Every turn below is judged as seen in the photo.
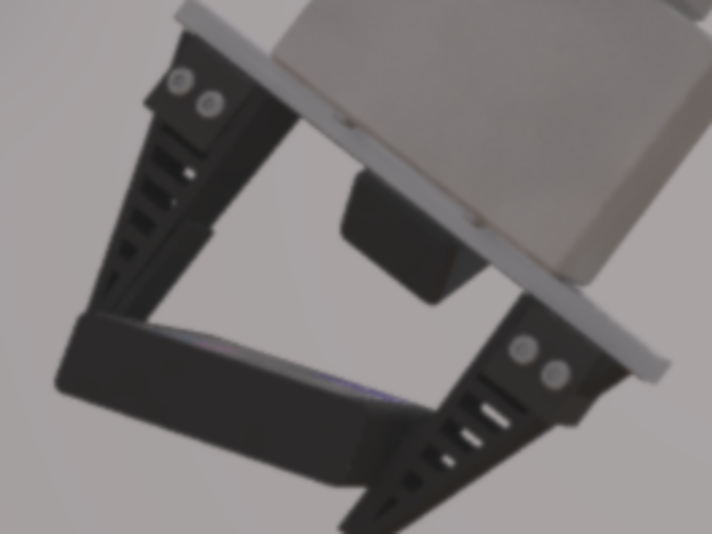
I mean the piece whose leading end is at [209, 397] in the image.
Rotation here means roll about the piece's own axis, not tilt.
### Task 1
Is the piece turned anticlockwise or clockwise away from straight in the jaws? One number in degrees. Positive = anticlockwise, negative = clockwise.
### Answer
19
